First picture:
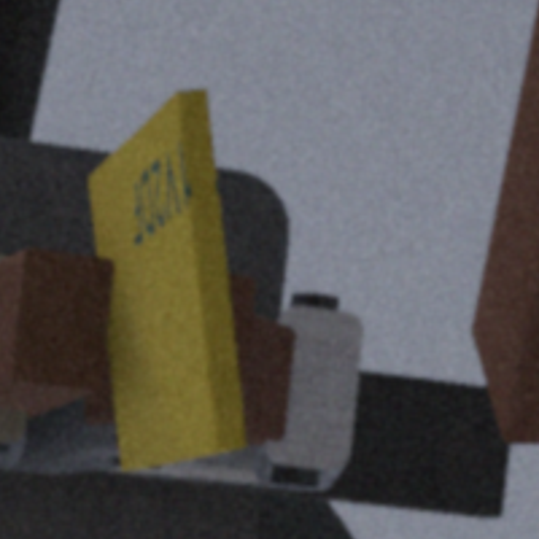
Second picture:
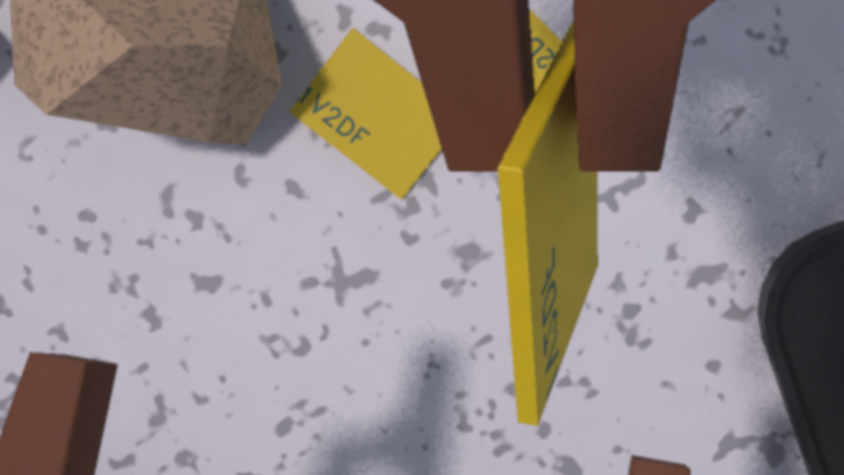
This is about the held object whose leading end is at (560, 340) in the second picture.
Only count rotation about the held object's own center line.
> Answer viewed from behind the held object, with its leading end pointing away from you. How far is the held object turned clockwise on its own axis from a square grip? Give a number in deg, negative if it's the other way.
13
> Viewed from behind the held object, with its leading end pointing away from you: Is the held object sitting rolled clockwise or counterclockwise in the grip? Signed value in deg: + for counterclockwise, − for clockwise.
-13
